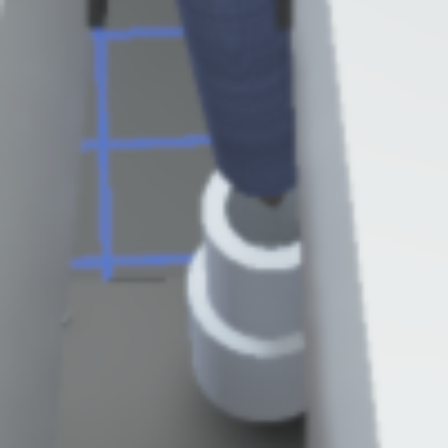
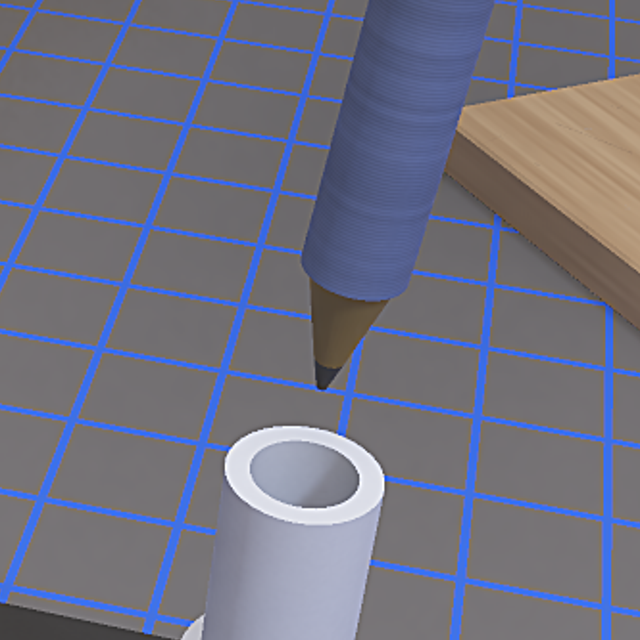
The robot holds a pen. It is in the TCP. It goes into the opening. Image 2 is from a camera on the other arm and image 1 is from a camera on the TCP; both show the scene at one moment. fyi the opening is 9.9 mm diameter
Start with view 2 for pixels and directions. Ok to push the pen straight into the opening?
No. Swing the pen's top 5.1° to the left, pivoting on its lower end. Shift the pen 2.8 mm toward the viewer. Then guide it straight in.
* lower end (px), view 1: (273, 204)
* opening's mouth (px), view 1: (271, 208)
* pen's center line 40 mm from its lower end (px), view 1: (239, 20)
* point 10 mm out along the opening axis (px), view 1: (273, 170)
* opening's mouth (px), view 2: (304, 473)
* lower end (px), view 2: (321, 387)
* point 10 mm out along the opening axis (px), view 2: (319, 383)
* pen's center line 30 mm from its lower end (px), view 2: (405, 90)
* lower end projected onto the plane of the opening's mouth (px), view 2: (309, 455)
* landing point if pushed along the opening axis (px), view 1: (272, 232)
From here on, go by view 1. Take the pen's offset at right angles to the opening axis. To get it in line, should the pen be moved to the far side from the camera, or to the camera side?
To the far side from the camera, 2.8 mm.
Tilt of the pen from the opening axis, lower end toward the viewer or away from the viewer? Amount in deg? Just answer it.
away, 0.7°
